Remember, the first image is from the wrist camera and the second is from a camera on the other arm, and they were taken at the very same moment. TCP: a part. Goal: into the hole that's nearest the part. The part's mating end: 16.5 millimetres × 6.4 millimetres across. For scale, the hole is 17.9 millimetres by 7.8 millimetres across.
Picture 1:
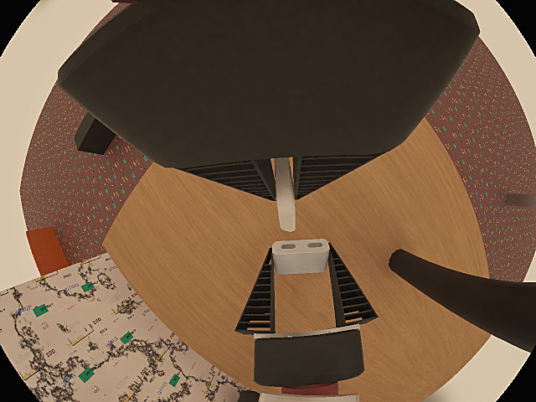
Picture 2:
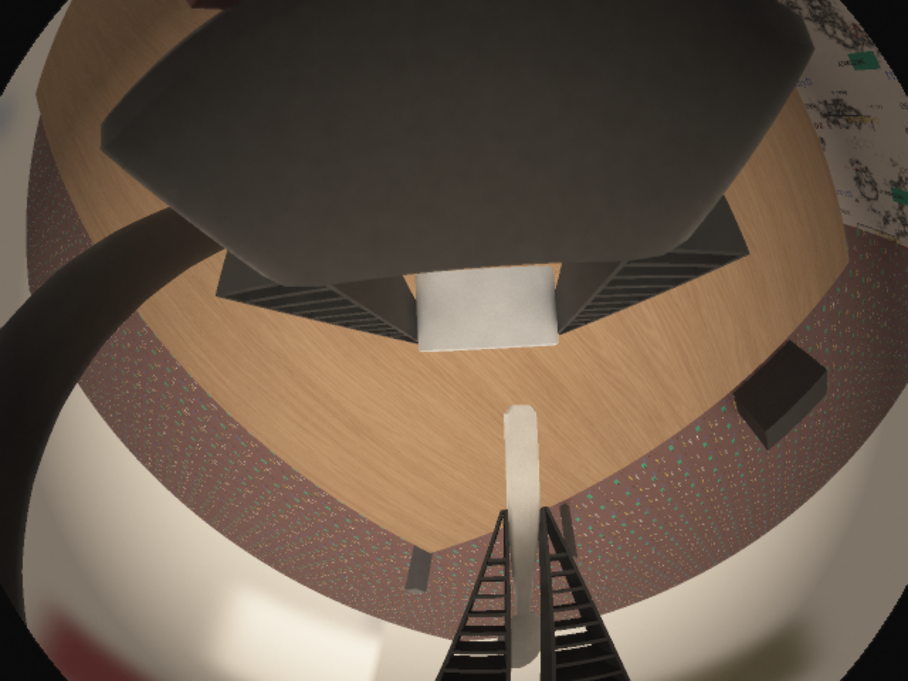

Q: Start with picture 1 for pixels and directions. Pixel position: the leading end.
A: (287, 229)
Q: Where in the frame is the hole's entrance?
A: (288, 246)
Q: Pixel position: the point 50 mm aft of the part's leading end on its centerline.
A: (285, 196)
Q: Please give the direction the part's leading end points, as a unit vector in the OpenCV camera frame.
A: [0.13, 0.69, 0.71]
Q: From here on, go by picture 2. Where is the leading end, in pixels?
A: (519, 405)
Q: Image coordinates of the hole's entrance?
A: (517, 346)
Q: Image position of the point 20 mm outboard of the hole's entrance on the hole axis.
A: (519, 387)
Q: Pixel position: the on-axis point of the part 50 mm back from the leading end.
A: (523, 507)
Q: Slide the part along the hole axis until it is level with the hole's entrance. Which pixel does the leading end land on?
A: (517, 346)
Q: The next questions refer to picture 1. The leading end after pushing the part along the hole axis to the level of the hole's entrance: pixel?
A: (289, 249)
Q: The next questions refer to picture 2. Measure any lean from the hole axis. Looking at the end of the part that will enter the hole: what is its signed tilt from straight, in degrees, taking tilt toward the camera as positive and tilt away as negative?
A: -18°
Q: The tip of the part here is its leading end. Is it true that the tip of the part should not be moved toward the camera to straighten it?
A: No
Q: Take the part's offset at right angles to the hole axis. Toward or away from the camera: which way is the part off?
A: Toward the camera
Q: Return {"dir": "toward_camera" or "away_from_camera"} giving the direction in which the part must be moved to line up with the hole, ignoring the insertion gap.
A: {"dir": "away_from_camera"}
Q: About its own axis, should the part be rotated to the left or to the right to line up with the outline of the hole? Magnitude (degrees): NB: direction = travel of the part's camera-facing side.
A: Left, 17 degrees
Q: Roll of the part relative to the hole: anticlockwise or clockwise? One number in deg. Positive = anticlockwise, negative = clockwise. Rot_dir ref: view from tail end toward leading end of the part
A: -17
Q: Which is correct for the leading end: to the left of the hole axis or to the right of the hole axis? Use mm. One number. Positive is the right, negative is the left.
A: -0.1
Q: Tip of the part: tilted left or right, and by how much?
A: Left by 2°
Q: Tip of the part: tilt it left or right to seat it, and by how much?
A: Right by 2°
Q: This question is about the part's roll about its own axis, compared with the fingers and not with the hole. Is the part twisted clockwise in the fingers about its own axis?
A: Yes
